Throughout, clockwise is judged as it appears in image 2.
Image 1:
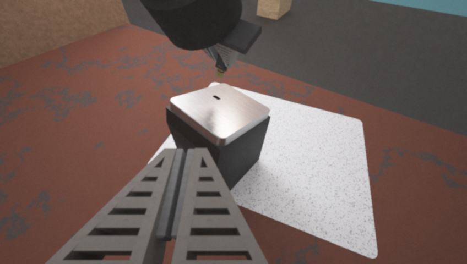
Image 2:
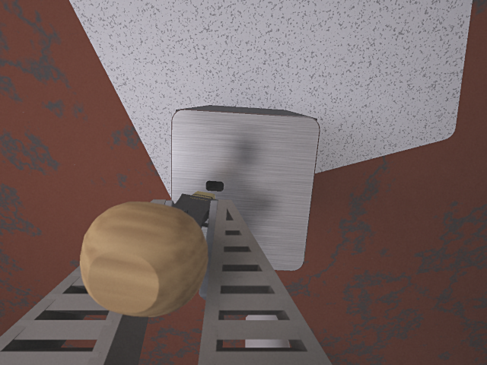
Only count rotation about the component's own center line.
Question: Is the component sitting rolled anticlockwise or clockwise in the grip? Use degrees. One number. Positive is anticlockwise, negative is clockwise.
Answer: -10
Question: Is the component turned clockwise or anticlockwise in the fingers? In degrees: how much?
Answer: Clockwise, 10°
